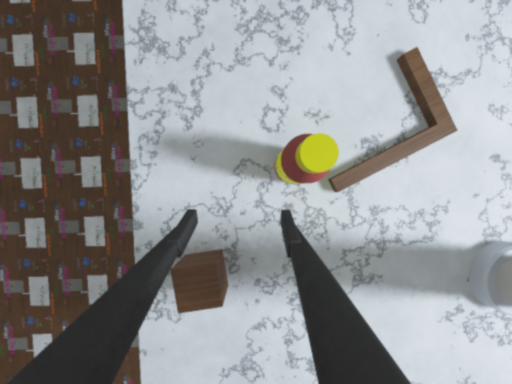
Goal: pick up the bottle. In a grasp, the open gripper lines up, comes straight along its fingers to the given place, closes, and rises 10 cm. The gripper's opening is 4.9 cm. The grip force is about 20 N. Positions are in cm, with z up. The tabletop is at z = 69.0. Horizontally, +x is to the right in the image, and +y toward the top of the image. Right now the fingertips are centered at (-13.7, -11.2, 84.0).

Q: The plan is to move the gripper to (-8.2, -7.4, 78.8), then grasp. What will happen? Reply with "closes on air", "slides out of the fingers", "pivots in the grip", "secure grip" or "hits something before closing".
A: secure grip

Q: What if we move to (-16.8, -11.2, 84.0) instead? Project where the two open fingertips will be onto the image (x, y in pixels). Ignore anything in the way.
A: (145, 216) and (228, 216)

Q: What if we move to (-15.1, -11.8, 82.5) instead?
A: (183, 221) and (256, 221)
